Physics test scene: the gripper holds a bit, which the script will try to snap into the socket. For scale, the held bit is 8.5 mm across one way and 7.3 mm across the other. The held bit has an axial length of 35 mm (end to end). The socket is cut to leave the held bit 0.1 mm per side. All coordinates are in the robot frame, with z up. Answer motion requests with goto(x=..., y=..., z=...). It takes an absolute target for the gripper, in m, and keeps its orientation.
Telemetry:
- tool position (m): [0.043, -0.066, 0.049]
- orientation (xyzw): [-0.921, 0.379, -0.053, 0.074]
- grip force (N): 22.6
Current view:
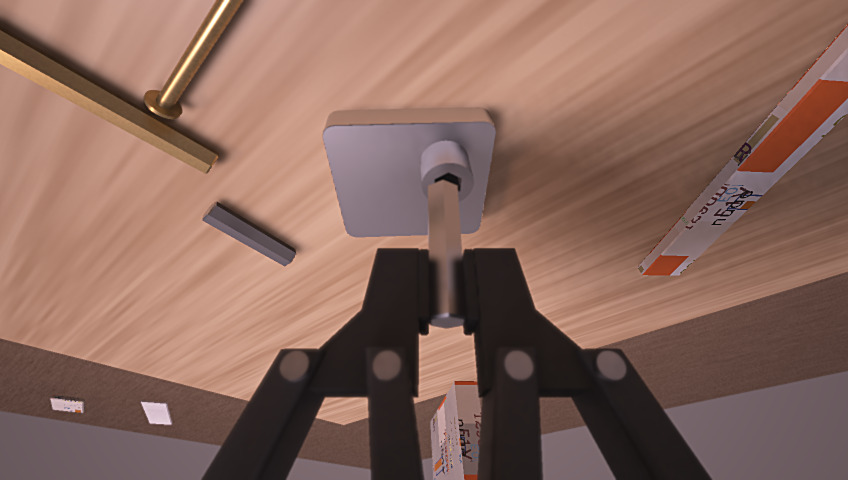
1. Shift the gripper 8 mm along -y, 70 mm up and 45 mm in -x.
goto(x=-0.002, y=-0.074, z=0.119)

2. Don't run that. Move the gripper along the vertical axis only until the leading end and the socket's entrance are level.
goto(x=0.043, y=-0.066, z=0.041)
